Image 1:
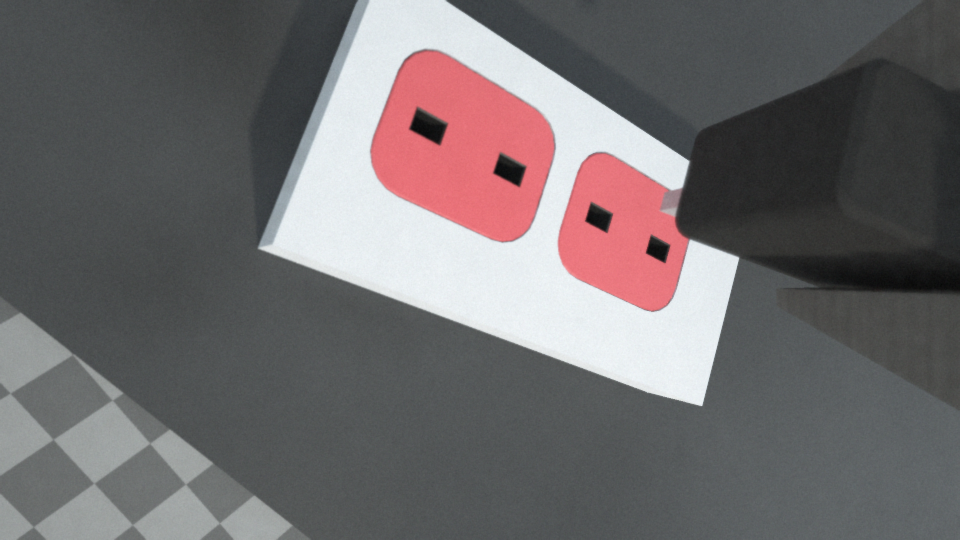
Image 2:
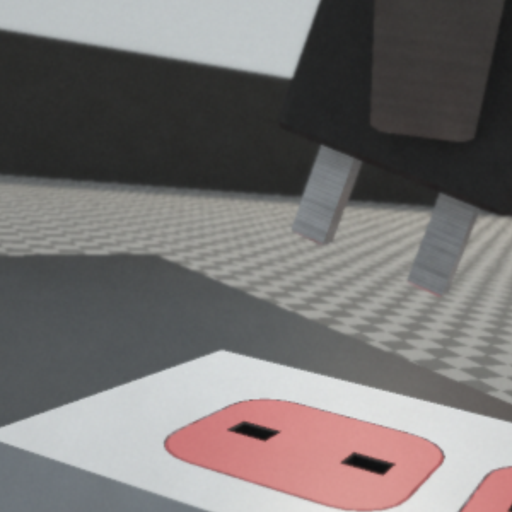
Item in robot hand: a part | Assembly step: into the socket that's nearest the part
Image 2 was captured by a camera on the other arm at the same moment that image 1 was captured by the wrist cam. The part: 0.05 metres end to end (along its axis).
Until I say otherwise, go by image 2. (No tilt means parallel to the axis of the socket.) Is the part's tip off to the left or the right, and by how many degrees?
The left, 13°
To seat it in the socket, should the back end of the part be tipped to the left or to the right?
left
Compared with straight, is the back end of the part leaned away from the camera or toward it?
Toward the camera
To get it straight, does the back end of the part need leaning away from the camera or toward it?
Away from the camera
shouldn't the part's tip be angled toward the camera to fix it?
yes
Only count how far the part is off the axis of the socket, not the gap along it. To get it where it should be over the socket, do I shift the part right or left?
left
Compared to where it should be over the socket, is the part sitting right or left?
right
